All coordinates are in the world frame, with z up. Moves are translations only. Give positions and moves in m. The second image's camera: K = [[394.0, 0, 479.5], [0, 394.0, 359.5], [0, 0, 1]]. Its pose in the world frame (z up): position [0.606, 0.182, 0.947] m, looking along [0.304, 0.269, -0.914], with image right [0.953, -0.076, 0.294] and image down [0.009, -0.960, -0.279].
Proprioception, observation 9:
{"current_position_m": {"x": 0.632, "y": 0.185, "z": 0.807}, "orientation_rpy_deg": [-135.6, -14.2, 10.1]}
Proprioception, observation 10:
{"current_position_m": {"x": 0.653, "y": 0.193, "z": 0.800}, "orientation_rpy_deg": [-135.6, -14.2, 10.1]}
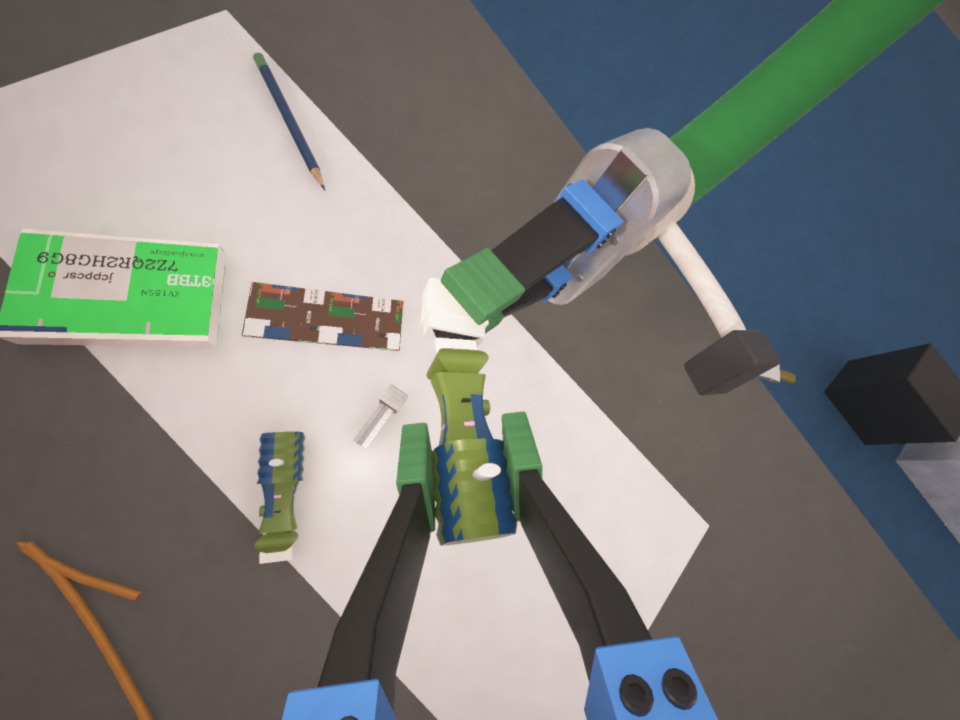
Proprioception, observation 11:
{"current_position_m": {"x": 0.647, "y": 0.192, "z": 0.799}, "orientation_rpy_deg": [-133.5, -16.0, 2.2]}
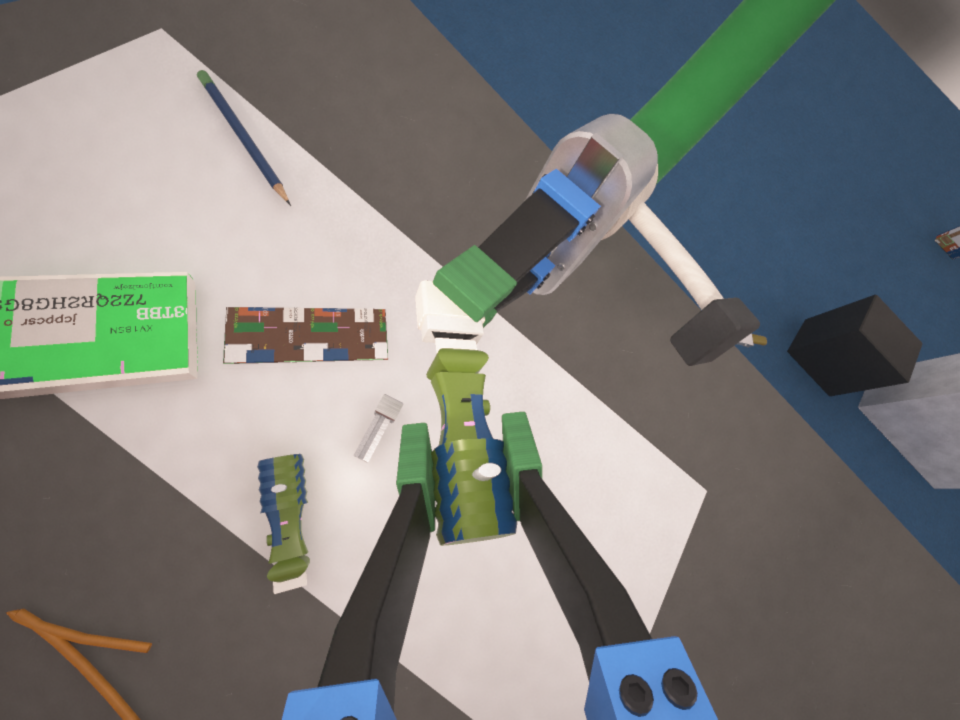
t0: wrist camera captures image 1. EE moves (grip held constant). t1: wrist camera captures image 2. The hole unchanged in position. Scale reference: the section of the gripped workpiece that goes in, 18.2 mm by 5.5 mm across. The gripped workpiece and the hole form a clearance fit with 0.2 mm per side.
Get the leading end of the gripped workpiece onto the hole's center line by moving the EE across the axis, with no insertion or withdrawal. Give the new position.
{"x": 0.647, "y": 0.192, "z": 0.799}
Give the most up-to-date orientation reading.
[-133.5, -16.0, 2.2]
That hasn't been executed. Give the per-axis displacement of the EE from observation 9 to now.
{"x": 0.015, "y": 0.007, "z": -0.008}
